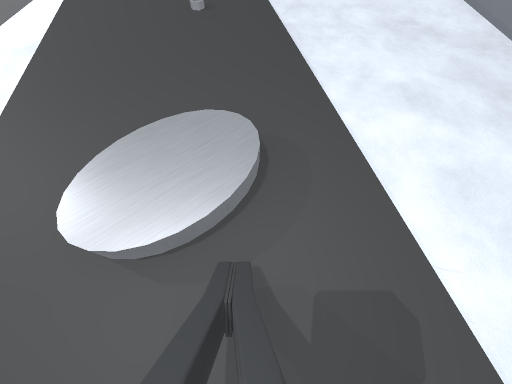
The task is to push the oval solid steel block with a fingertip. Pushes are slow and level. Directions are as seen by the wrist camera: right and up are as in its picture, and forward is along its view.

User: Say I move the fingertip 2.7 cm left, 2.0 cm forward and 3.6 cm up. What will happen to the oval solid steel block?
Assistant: It slides along with almost no turn.
